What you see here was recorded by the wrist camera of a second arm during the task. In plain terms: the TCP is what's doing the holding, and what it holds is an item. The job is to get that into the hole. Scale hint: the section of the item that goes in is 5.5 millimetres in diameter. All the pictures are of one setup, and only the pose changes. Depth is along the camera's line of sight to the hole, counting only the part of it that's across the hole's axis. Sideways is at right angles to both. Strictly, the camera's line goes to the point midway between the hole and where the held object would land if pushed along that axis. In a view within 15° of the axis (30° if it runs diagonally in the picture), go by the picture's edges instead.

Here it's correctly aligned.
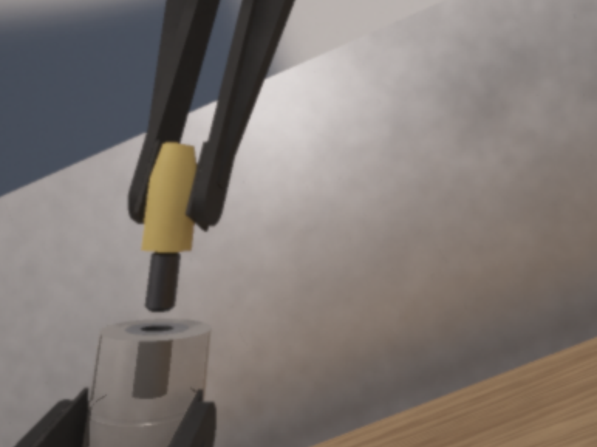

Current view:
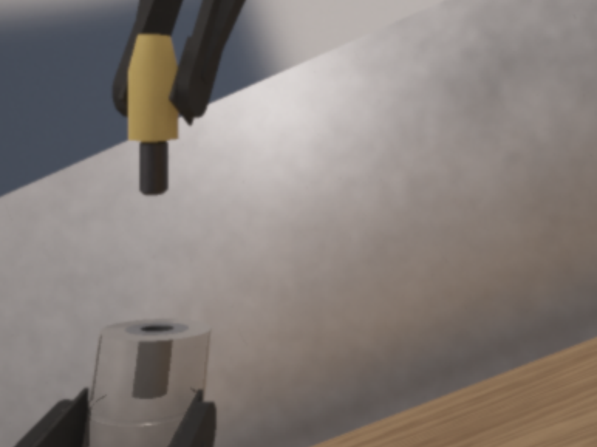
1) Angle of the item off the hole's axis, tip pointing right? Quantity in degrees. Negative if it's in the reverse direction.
+6
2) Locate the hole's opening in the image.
(157, 328)
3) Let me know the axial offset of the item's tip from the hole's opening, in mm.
24.9 mm
